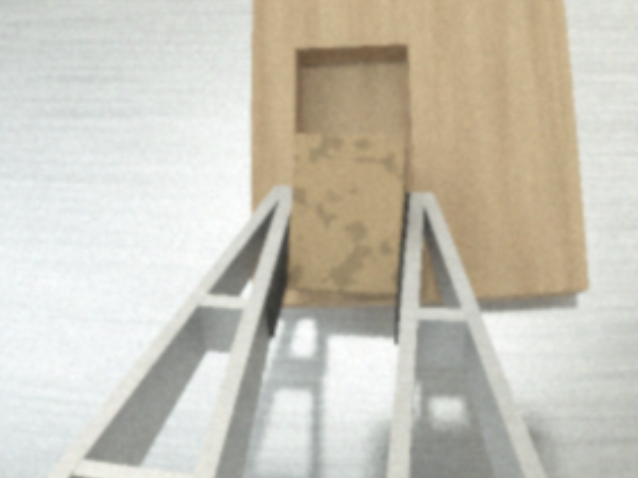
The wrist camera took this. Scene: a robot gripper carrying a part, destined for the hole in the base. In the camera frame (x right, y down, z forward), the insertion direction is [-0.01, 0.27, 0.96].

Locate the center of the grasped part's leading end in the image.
(357, 228)
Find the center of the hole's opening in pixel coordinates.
(353, 117)
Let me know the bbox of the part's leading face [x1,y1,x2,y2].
[306, 160, 408, 298]
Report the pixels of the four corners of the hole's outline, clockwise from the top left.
(295, 48), (408, 44), (414, 190), (296, 194)
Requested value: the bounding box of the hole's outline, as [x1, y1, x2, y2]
[295, 44, 414, 194]
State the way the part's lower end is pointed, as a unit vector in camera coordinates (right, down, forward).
[0.00, 0.24, 0.97]
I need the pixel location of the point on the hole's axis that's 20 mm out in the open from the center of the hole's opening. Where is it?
(344, 83)
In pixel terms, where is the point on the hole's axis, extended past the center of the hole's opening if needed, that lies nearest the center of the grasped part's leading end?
(350, 105)
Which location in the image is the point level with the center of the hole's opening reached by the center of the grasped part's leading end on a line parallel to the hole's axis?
(360, 234)
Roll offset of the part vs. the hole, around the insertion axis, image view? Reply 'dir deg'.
cw 5
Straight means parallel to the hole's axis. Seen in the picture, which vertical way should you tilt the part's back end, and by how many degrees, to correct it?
Up, 2°
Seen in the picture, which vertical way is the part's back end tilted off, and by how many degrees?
Down, 2°
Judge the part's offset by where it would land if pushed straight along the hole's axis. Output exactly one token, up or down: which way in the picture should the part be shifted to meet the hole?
up
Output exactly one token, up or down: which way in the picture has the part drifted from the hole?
down
